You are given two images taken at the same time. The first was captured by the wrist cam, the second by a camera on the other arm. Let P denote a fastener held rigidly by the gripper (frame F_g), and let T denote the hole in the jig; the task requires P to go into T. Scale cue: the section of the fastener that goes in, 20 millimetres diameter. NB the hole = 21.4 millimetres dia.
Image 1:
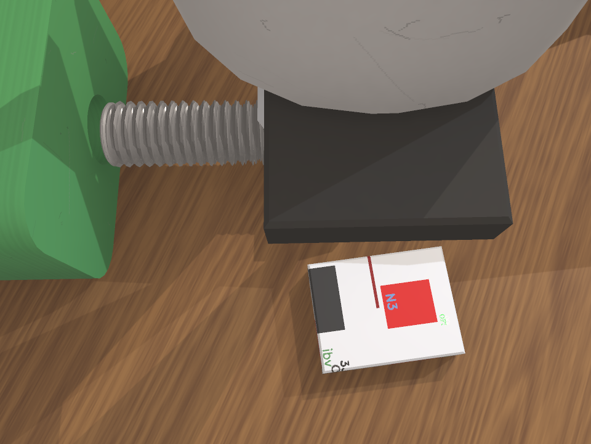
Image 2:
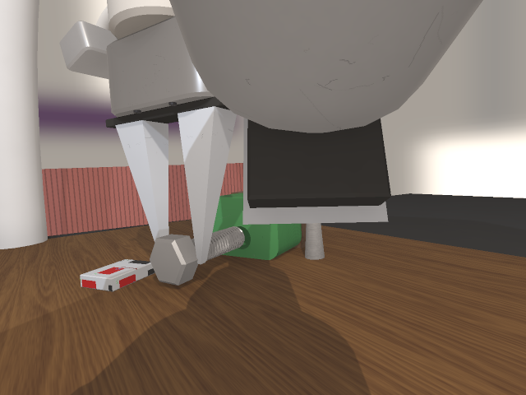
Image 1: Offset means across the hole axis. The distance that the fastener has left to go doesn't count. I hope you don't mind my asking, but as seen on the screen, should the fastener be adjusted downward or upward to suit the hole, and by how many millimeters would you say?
Upward, 1.4 mm
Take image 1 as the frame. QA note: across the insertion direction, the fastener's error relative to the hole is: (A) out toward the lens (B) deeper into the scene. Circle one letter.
A
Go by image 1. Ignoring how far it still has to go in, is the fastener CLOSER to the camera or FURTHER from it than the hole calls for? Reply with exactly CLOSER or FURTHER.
CLOSER
